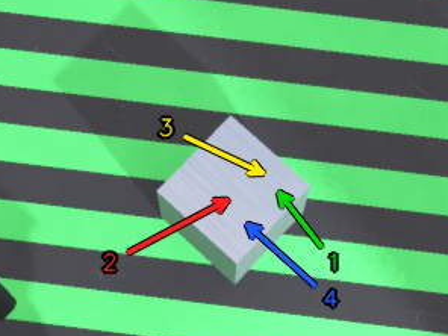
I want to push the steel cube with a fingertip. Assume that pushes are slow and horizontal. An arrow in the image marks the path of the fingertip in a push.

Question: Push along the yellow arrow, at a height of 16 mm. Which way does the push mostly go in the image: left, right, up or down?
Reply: right

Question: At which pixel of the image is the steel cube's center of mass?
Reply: (232, 202)

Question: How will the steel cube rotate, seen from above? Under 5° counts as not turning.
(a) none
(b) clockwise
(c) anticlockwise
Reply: b
